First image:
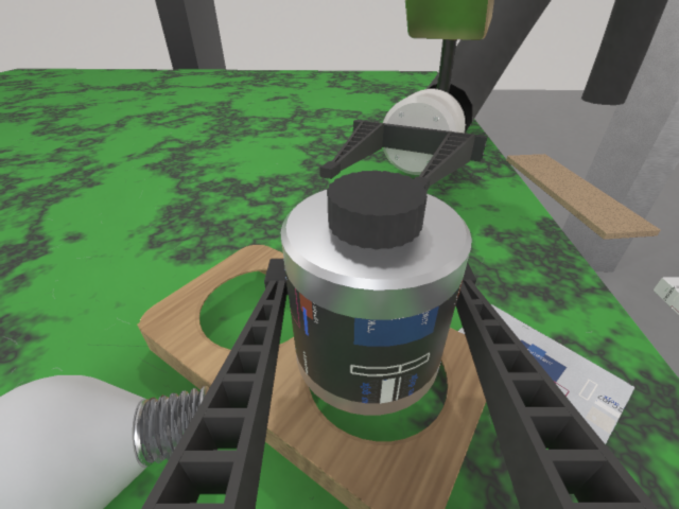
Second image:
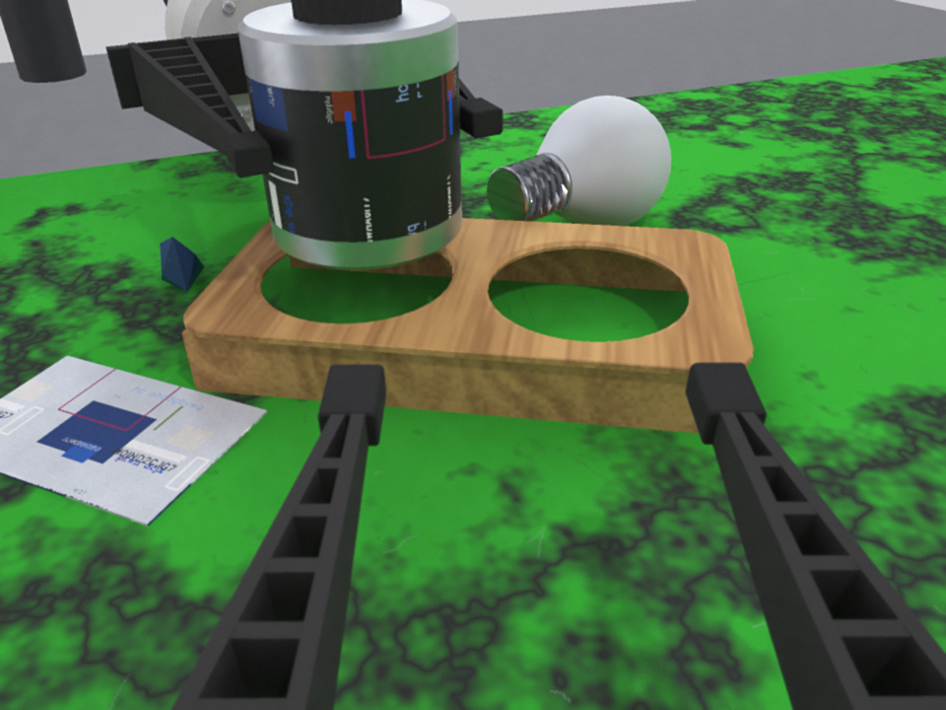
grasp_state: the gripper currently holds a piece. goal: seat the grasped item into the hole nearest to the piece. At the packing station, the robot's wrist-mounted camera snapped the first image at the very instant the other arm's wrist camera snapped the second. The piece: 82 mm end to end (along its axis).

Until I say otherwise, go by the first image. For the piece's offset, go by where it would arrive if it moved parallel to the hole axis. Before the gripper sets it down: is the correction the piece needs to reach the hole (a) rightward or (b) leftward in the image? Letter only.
a
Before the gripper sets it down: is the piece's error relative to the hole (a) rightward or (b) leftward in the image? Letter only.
b
